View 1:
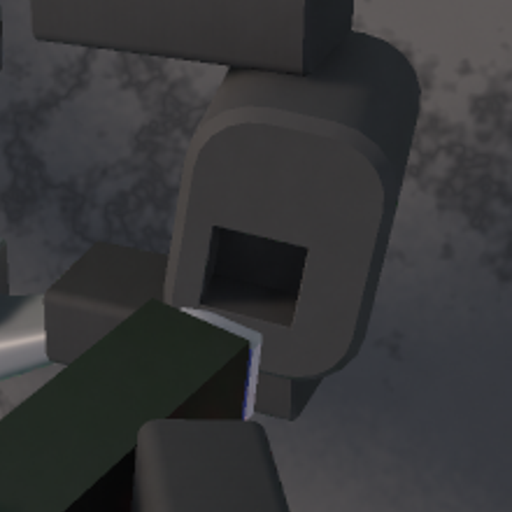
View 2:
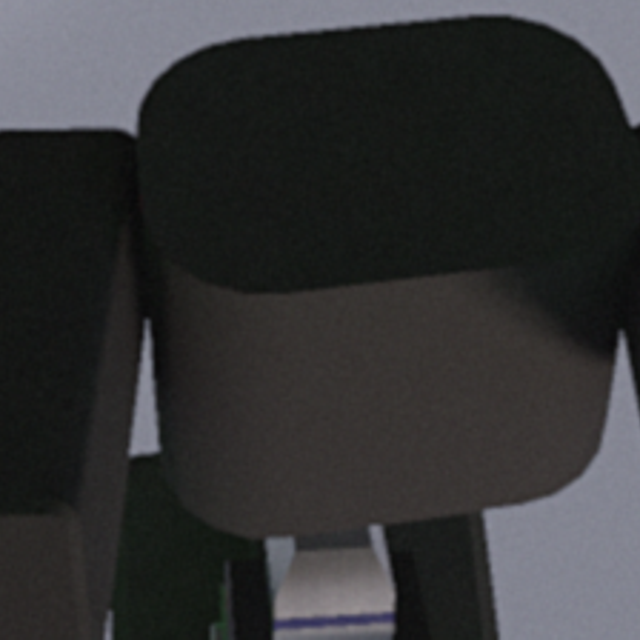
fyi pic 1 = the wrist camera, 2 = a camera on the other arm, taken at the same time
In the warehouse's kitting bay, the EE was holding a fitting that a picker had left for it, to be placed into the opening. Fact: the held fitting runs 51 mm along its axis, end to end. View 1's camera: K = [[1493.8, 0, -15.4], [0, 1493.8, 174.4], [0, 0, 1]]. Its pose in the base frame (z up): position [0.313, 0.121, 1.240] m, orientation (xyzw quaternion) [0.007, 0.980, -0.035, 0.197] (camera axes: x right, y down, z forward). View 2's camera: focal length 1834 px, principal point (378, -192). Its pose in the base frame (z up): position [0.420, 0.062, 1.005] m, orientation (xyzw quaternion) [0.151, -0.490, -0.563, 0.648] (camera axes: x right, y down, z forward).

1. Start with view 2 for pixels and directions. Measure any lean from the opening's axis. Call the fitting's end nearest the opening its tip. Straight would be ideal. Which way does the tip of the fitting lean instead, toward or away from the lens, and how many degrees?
Away from the lens, 20°
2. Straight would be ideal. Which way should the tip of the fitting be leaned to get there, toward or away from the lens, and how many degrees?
Toward the lens, 20°
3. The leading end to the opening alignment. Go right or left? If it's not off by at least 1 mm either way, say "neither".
neither
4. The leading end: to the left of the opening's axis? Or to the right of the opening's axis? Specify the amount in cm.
Left, 0.01 cm
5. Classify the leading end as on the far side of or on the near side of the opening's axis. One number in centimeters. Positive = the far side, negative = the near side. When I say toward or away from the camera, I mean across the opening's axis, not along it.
0.06
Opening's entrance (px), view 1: (252, 277)
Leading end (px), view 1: (233, 346)
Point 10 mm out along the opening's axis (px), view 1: (232, 330)
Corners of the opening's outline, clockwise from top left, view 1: (213, 226), (308, 249), (291, 328), (199, 305)
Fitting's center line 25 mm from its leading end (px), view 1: (72, 491)
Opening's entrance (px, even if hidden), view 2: (333, 420)
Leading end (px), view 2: (330, 523)
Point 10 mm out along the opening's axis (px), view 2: (331, 508)
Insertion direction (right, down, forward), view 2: [0.03, -0.81, -0.59]
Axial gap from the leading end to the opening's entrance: 1.27 cm
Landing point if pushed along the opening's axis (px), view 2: (332, 413)
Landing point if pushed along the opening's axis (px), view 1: (258, 278)
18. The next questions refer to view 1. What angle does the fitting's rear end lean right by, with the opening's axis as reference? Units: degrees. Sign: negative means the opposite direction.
-19
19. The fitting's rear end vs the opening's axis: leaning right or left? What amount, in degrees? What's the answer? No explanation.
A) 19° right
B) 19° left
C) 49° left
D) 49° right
B
